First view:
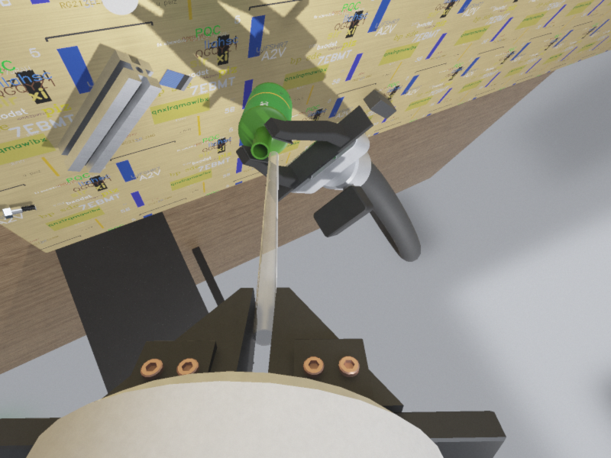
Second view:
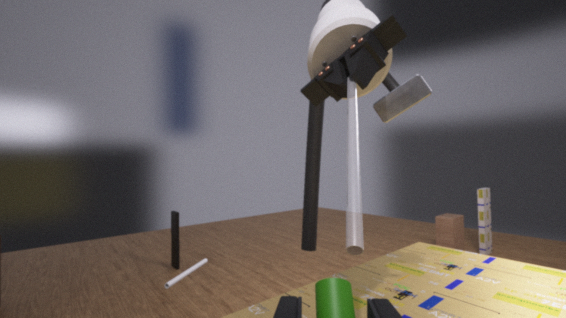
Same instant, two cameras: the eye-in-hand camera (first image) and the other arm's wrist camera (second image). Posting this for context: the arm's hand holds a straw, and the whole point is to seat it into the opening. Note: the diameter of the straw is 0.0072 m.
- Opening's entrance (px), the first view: [260, 151]
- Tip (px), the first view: [273, 155]
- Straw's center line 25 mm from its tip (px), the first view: [273, 168]
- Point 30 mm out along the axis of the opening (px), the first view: [256, 170]
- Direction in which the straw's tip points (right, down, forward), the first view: [-0.06, -0.51, 0.86]
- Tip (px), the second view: [354, 250]
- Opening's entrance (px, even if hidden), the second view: [333, 285]
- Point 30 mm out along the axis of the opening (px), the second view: [327, 221]
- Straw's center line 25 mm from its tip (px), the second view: [353, 204]
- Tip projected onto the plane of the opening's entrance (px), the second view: [359, 279]
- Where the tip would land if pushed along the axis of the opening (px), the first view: [274, 148]
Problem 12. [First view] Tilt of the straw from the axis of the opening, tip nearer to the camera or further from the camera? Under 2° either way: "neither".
Further
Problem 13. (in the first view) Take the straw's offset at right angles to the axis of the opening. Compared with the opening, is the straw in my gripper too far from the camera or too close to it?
It's too close to the camera.
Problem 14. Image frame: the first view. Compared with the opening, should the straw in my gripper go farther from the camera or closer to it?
It should go farther from the camera.
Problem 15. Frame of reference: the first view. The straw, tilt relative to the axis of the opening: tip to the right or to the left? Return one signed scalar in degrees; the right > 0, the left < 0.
-1
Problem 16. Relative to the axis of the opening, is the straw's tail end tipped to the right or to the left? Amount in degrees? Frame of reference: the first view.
1° right
